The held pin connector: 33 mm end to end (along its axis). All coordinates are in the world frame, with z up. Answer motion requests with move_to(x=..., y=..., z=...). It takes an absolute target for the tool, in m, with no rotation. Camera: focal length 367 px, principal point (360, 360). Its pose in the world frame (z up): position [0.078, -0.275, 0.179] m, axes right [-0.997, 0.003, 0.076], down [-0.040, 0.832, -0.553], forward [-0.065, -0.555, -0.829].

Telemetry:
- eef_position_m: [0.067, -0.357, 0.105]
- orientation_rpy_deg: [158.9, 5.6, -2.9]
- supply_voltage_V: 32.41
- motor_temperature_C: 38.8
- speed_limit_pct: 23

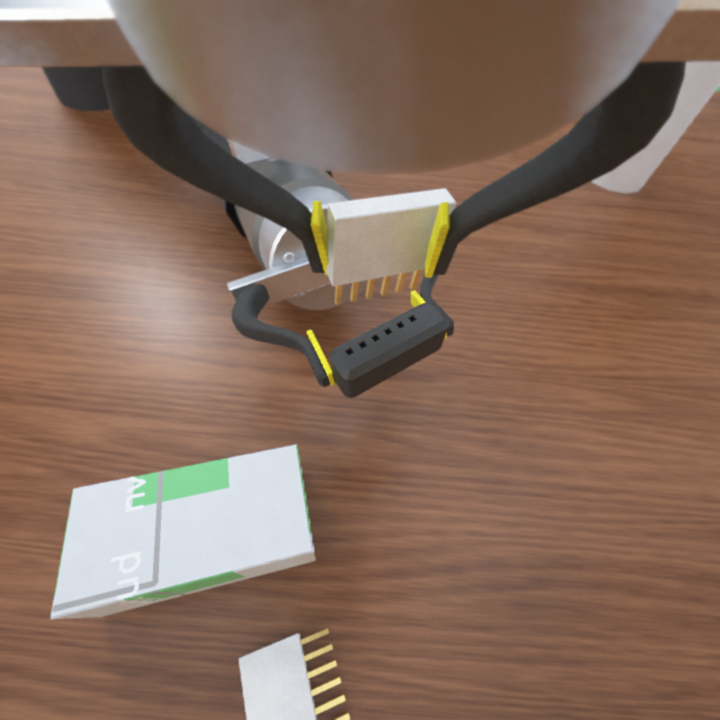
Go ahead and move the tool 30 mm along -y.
move_to(x=0.067, y=-0.387, z=0.105)
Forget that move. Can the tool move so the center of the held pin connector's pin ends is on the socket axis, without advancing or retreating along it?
move_to(x=0.065, y=-0.351, z=0.105)
